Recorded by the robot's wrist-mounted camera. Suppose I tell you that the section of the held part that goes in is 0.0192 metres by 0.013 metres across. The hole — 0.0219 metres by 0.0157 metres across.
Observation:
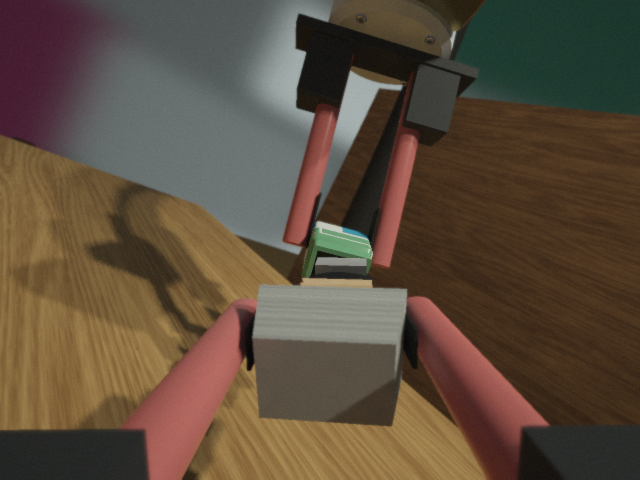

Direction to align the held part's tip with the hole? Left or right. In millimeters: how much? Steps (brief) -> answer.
Tip at [342, 272], hole at [337, 272]
Gap along the axis ≈ 12.2 mm
Pushed straight in, it lands at [341, 261]
Its miss has a component of 4.7 px right
Scale that way ≈ 2.3 px/mm
Offset = 4.7 / 2.3 = 2.0 mm
So: left, 2.0 mm
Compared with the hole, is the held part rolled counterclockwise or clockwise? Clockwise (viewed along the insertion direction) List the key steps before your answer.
Across its tip, its midline runs from [319, 271] to [364, 272]
Matched to the hole, that would run from [320, 266] to [363, 278]
So it's rolled about 16° counterclockwise
So: counterclockwise
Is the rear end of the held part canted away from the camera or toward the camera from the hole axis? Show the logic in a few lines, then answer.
Tip at [342, 272]
50 mm back along its center line: [330, 340]
If it were straight, that would be at [348, 346]
The difference has a component of 6.3 px toward the camera
At about 3.12 px/mm, that's 6.3 / 3.12 = 2.0 mm
Its rear end leans asin(2.0 / 50) = 2° that way, so its tip points away from the camera
So: toward
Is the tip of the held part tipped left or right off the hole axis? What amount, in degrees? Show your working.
Tip at [342, 272]
50 mm back along its center line: [330, 340]
If it were straight, that would be at [348, 346]
The difference has a component of 17.1 px left
At about 3.66 px/mm, that's 17.1 / 3.66 = 4.7 mm
Its rear end leans asin(4.7 / 50) = 5° that way, so its tip points right
So: right, 5 degrees
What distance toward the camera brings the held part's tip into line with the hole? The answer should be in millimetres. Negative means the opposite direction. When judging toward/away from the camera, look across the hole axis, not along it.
-5.4
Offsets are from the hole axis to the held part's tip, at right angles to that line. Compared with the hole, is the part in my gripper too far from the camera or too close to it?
It's too close to the camera.
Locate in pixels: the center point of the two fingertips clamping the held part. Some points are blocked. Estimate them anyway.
[331, 313]
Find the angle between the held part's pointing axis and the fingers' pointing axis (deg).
11 degrees
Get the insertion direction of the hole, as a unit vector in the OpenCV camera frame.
[0.00, -0.34, 0.94]
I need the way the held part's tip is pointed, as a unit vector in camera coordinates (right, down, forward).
[0.10, -0.30, 0.95]
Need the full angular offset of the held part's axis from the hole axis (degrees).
6 degrees
